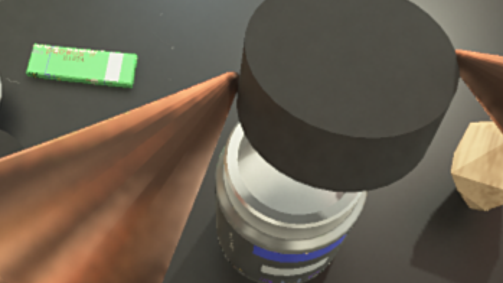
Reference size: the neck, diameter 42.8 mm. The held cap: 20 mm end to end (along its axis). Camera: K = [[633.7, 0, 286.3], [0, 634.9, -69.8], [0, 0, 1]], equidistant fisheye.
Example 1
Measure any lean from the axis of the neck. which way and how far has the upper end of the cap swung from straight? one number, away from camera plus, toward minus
+12°

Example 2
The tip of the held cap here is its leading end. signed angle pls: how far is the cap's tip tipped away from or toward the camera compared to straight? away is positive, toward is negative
-12°

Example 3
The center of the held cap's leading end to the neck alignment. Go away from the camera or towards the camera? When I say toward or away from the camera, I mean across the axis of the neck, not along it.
away

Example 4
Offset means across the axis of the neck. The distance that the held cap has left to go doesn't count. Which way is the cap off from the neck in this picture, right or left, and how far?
Right, 6 mm
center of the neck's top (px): x=297, y=158
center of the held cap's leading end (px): x=336, y=108
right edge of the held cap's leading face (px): x=431, y=133
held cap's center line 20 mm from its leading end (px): x=354, y=50
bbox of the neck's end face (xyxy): [227, 98, 366, 224]
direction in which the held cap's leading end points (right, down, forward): [-0.14, 0.81, 0.56]
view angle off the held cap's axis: 41°
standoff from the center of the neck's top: 40 mm
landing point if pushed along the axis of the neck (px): x=315, y=171
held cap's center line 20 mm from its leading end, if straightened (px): x=350, y=64
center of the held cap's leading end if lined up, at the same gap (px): x=314, y=93
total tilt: 12°
